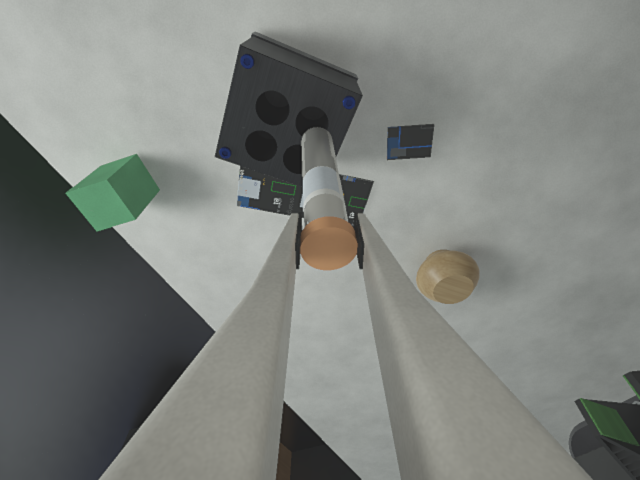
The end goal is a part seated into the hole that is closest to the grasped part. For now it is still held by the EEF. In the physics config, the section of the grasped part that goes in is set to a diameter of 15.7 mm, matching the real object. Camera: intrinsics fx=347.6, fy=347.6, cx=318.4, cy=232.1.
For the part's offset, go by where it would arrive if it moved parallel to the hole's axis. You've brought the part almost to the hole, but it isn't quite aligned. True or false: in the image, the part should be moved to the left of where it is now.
True

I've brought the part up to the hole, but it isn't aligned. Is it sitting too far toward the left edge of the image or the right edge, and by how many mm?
The right edge, 2.9 mm

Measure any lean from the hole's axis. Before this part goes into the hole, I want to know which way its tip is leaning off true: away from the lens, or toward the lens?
Toward the lens

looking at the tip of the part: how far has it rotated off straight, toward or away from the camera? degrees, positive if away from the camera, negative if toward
-5°

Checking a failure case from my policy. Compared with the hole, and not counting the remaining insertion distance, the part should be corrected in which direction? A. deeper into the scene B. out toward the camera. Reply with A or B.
B

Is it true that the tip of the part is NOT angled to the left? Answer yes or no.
no

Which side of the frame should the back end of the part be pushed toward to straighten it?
Left

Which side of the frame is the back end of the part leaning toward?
Right
